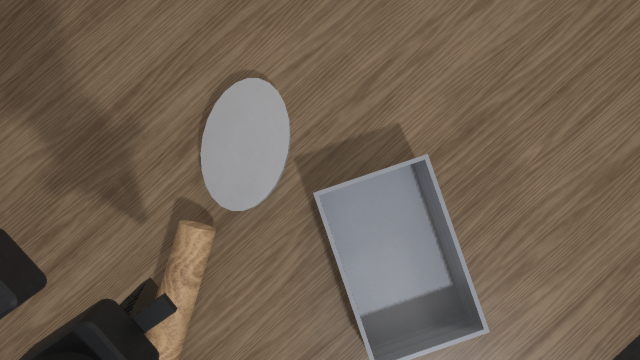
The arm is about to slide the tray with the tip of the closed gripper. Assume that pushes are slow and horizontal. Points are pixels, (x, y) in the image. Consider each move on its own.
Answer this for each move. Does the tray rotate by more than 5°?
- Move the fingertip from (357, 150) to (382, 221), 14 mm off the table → No.
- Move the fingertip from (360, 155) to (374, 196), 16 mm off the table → No.
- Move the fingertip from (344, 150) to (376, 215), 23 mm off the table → No.
